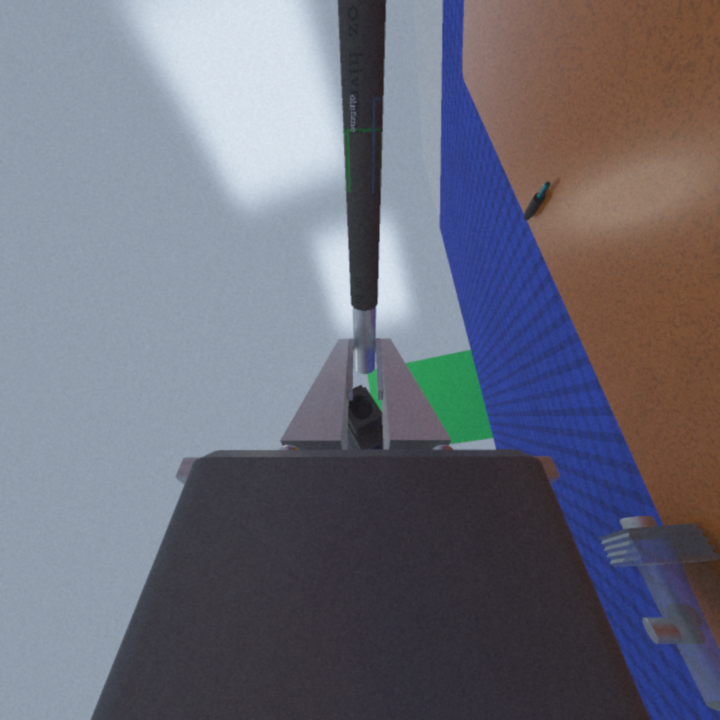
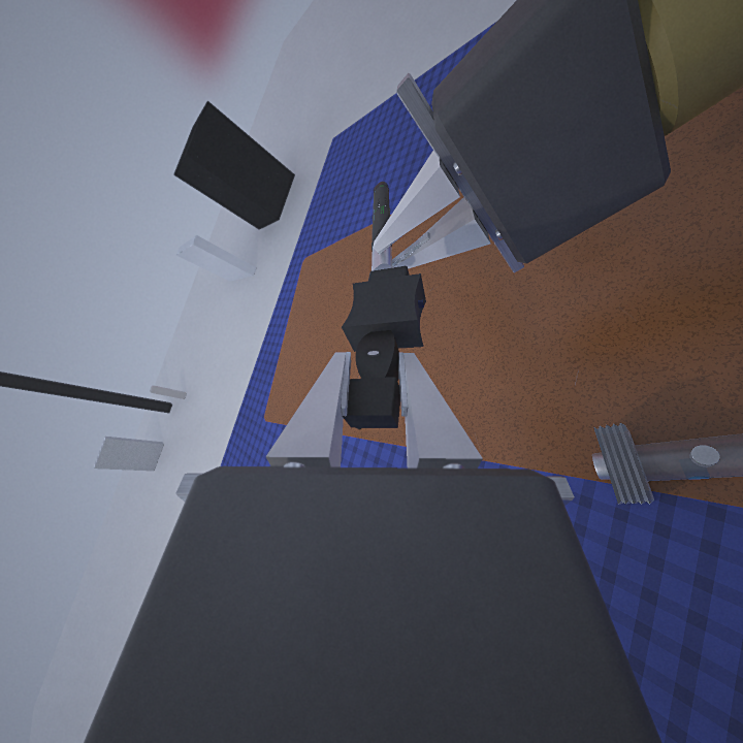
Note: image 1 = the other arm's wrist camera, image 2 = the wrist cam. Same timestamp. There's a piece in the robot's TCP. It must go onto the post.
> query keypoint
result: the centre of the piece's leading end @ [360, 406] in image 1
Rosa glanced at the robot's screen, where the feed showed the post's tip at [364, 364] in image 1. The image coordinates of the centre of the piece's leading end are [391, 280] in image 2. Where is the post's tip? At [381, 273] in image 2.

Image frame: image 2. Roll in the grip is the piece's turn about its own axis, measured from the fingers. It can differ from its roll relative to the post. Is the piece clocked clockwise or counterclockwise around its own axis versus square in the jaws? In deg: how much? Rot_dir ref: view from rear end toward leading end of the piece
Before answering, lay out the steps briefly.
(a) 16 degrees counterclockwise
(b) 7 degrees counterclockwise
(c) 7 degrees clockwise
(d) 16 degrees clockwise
Across its leading end, its midline runs from [373, 283] to [410, 278]
Square in the fingers, that would run from [372, 279] to [410, 282]
So it's rolled about 16° counterclockwise
So: a
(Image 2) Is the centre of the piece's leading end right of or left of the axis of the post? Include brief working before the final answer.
Leading end at [391, 280], post at [381, 273]
Gap along the axis ≈ 18.8 mm
Pushed straight on, it lands at [390, 261]
Its miss has a component of 8.9 px right
Scale that way ≈ 1.94 px/mm
Offset = 8.9 / 1.94 = 4.6 mm
So: right
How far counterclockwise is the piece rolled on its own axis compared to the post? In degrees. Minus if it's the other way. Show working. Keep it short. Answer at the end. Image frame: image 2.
Across its leading end, its midline runs from [373, 283] to [410, 278]
Matched to the post, that would run from [377, 289] to [406, 271]
So it's rolled about 28° clockwise
So: -28
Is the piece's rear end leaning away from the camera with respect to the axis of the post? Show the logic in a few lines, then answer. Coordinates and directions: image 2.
Leading end at [391, 280]
50 mm back along its center line: [378, 368]
If it were straight, that would be at [395, 355]
The difference has a component of 14.7 px away from the camera
At about 1.92 px/mm, that's 14.7 / 1.92 = 7.7 mm
Its rear end leans asin(7.7 / 50) = 9° that way, so its leading end points towards the camera
So: yes
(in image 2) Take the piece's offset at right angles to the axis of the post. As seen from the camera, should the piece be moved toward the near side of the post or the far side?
far
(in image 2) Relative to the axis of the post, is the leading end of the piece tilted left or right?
right
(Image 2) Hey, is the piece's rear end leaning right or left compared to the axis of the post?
left
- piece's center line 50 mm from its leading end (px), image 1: [365, 447]
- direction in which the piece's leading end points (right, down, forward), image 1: [-0.05, -0.61, -0.79]
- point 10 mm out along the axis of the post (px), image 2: [382, 283]
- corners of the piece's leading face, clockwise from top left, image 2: [369, 270], [407, 265], [412, 290], [377, 294]
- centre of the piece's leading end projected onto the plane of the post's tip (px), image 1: [359, 377]
